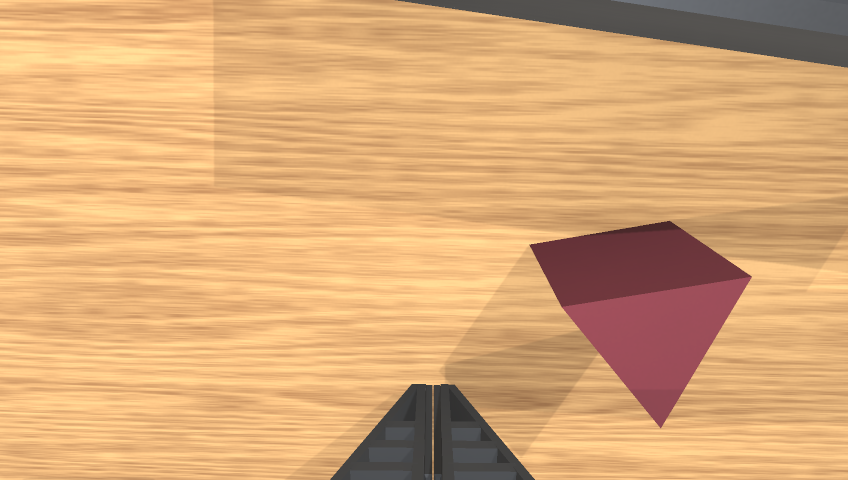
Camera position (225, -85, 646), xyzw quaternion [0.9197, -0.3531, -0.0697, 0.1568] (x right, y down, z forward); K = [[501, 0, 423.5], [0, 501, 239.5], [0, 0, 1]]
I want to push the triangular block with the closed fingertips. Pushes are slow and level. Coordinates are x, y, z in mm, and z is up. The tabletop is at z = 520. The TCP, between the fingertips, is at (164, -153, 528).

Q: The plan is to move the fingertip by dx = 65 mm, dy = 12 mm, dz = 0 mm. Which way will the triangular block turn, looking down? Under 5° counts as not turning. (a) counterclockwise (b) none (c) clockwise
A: c

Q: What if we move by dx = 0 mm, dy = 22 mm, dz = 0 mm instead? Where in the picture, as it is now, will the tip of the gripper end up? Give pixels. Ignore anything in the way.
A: (380, 356)

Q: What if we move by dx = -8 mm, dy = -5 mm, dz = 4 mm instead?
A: (425, 442)
